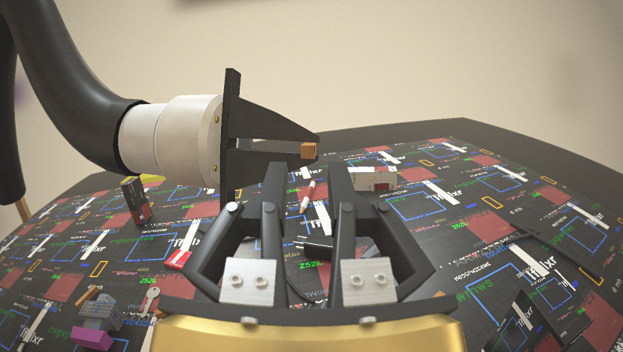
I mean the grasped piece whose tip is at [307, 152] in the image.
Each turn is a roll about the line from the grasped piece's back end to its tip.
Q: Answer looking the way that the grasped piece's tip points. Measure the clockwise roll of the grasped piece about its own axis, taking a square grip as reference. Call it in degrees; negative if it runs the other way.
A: 3.3

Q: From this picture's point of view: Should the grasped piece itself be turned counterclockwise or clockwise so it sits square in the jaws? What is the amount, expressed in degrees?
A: Clockwise, 3.3°

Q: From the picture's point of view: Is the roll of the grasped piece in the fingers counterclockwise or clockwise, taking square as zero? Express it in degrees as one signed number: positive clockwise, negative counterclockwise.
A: -3.3
